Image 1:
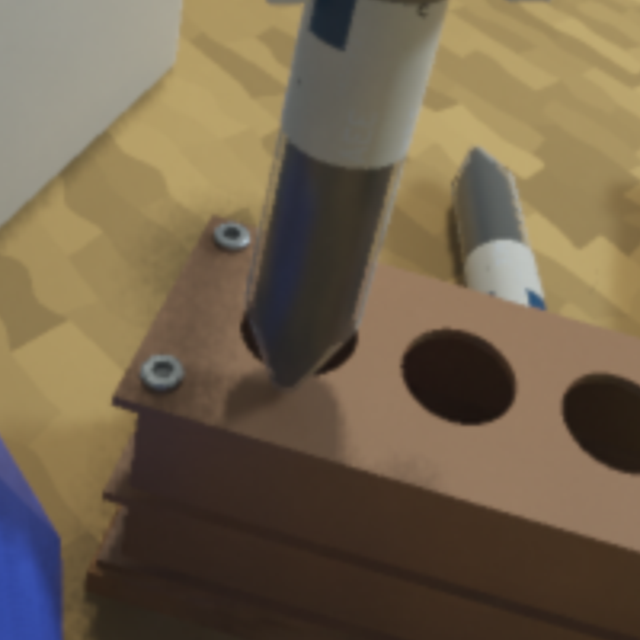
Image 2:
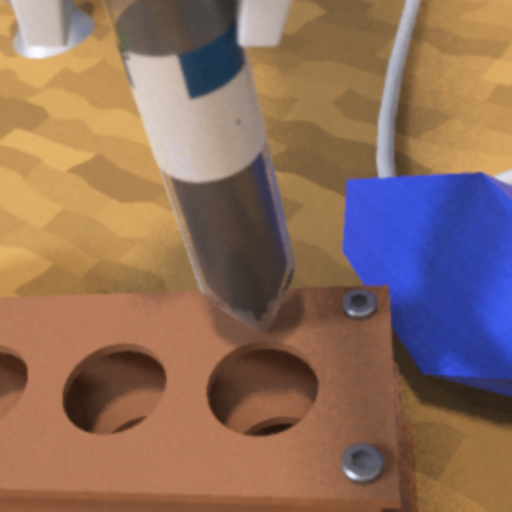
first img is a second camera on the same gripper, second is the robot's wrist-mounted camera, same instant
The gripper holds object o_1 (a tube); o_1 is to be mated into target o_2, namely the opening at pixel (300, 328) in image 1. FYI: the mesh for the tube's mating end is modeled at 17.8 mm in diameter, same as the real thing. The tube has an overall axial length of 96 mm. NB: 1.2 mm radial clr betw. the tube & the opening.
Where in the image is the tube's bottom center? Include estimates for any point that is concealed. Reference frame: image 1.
x=285, y=382
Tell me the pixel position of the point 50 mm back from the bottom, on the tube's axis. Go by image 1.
x=349, y=114
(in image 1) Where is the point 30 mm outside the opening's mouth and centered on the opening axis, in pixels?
x=331, y=193
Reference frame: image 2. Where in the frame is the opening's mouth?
x=261, y=386
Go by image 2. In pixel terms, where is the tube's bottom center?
x=260, y=322
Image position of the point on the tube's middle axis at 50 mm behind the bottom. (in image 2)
x=206, y=128
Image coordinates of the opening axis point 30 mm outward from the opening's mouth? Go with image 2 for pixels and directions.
x=231, y=269
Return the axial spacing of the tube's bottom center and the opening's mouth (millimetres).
1.7 mm
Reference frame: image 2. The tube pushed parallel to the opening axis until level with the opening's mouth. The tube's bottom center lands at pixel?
x=261, y=328
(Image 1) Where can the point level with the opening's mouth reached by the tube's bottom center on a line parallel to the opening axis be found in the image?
x=283, y=389
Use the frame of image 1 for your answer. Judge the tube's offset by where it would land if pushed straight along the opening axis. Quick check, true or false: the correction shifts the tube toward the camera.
False
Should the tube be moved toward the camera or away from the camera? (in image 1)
away from the camera
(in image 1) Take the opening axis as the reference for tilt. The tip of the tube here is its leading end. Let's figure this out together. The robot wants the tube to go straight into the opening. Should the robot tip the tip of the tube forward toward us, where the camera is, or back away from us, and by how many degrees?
Back away from us, 4 degrees.
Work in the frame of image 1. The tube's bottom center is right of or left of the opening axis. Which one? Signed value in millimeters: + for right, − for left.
-0.4
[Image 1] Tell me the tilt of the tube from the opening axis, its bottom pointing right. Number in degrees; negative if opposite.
0
